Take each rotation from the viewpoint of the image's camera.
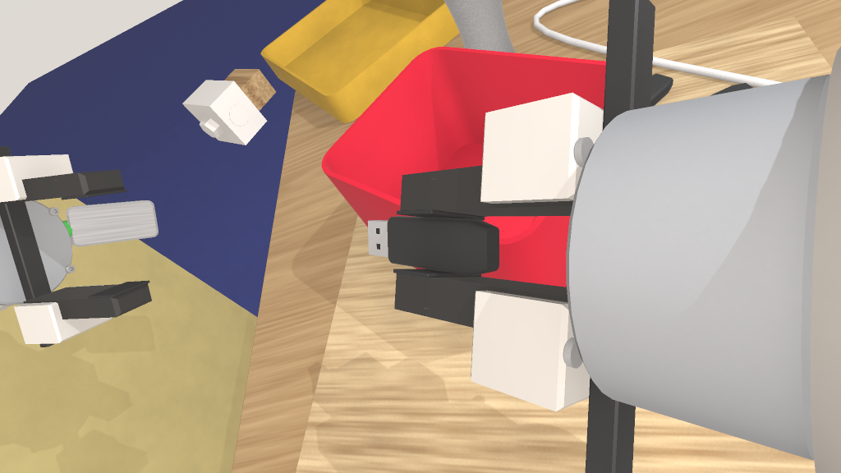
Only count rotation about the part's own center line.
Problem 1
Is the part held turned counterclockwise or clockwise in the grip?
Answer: Counterclockwise
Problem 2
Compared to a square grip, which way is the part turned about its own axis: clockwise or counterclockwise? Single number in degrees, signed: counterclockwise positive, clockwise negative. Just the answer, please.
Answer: 8.2
